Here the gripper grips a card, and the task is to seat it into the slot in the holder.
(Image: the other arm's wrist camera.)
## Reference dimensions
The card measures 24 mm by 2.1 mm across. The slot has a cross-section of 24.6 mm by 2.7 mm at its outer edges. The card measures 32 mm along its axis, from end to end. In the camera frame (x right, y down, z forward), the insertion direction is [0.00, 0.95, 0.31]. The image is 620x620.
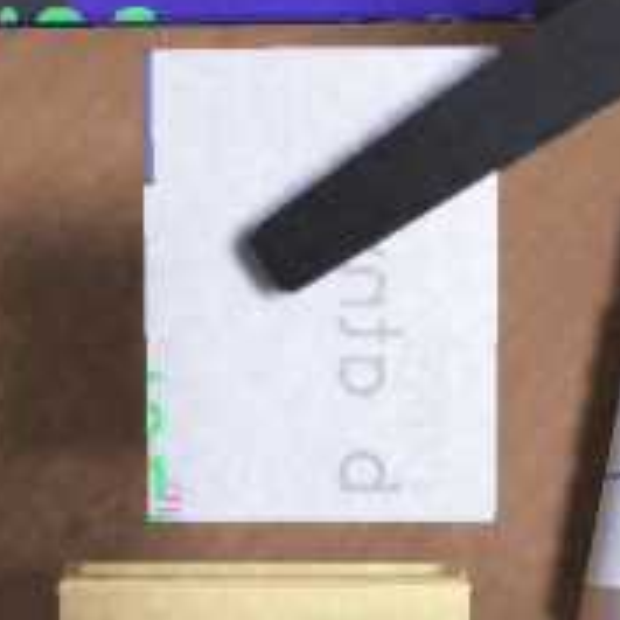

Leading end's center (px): [322, 520]
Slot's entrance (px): [264, 569]
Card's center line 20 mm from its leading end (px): [321, 230]
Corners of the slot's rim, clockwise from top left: [84, 564], [444, 563], [447, 574], [81, 574]
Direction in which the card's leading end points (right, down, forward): [0.00, 0.98, 0.18]
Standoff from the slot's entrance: 1.9 mm
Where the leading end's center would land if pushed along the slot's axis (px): [321, 547]
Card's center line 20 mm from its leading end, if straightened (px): [323, 232]
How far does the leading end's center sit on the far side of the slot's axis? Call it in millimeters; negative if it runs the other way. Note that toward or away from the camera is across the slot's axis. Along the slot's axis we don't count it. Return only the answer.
+5.8
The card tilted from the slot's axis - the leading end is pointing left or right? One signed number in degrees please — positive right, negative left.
+0.4
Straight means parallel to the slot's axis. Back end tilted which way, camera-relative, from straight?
Away from the camera.
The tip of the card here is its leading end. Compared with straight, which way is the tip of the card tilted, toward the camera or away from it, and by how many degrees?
Toward the camera, 7.4°
